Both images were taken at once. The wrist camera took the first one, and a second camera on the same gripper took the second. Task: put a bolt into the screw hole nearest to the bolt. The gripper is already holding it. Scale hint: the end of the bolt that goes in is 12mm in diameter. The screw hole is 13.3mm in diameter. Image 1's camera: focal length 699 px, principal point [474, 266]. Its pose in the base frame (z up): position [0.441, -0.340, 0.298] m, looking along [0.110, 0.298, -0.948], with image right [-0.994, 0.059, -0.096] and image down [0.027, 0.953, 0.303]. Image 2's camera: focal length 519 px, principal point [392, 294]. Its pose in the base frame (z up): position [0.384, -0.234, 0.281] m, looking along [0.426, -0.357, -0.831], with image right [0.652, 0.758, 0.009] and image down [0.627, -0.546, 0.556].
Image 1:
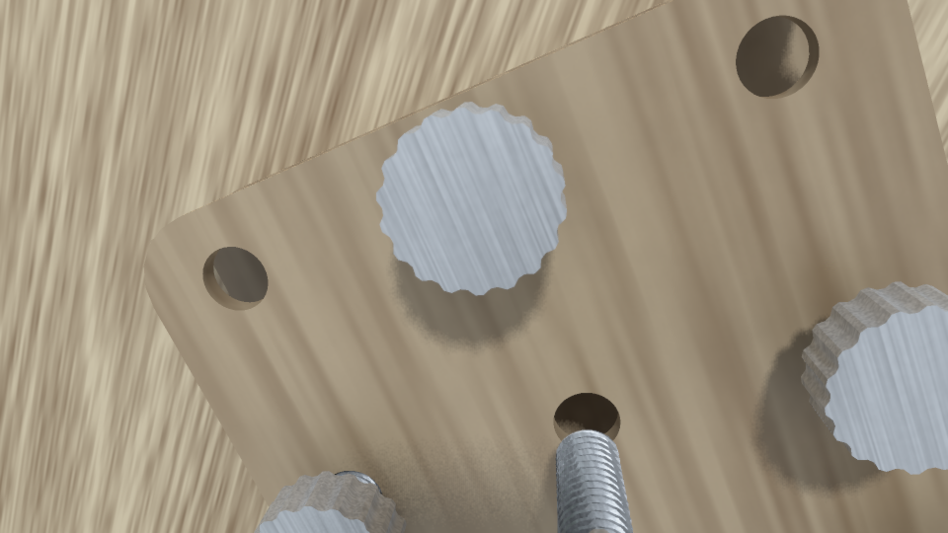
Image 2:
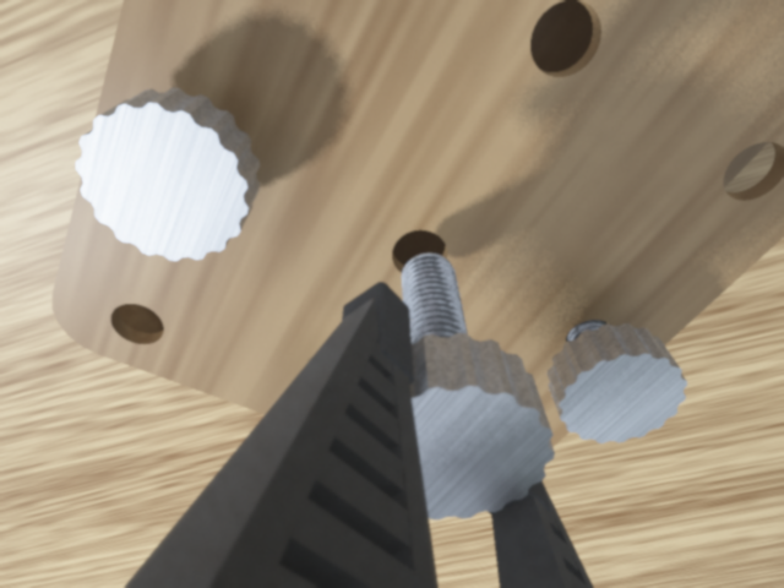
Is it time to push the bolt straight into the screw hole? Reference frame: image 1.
No. Move the bolt 0.6 mm to the right and 1.3 mm nearer to the camera. Then slide it straight in.
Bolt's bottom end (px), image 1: [587, 456]
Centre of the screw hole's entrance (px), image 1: [586, 422]
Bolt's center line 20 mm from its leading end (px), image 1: [594, 526]
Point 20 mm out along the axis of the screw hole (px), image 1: [593, 482]
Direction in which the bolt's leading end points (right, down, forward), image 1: [0.10, -0.30, 0.95]
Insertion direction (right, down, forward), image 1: [0.10, -0.30, 0.95]
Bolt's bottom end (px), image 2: [428, 275]
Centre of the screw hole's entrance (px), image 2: [419, 255]
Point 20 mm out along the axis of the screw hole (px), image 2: [424, 303]
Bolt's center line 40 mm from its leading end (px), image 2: [445, 408]
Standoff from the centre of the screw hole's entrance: 9.9 mm
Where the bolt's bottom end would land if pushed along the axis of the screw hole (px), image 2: [425, 253]
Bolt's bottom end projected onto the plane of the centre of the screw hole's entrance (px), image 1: [584, 428]

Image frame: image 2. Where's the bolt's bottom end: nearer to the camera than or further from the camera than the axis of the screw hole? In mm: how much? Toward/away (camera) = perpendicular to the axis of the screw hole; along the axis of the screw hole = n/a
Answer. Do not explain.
Nearer, 0.3 mm
